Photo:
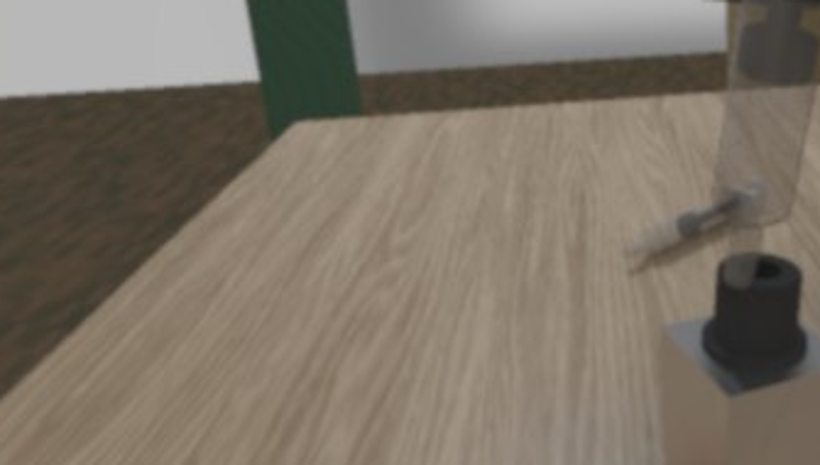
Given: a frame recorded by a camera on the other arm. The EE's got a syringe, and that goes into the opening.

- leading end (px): [738, 280]
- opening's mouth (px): [759, 269]
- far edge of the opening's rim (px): [760, 259]
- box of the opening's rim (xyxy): [737, 259, 782, 279]
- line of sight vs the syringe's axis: 56°

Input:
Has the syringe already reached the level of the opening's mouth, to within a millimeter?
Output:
yes
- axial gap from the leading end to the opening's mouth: 0.5 mm
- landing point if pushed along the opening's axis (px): [737, 283]
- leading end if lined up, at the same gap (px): [760, 266]

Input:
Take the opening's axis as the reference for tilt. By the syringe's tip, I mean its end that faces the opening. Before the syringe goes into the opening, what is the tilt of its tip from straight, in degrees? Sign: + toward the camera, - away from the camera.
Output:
-8°

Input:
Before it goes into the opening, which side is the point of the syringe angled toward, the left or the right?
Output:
It's angled toward the left.

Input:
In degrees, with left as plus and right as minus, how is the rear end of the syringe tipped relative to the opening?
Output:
-5°

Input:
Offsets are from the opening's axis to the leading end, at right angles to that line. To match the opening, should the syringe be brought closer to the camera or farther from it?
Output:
Farther

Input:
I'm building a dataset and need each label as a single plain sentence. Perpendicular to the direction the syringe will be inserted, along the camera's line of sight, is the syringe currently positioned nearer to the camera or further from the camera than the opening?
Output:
It is positioned nearer to the camera.
